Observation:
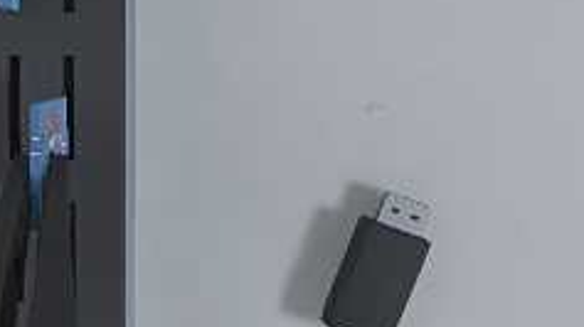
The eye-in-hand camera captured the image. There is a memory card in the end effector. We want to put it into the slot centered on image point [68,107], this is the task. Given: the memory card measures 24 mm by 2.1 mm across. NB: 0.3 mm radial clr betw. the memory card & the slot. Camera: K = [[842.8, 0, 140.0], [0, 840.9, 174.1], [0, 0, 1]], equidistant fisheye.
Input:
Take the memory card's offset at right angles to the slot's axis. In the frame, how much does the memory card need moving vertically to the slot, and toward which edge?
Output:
9.1 mm, toward the top edge

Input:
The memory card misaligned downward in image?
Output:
Yes

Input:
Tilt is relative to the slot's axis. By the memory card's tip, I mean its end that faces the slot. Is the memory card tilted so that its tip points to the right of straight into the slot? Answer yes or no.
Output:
yes

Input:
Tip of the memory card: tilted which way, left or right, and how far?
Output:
4° to the right

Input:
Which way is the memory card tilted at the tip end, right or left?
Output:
Right
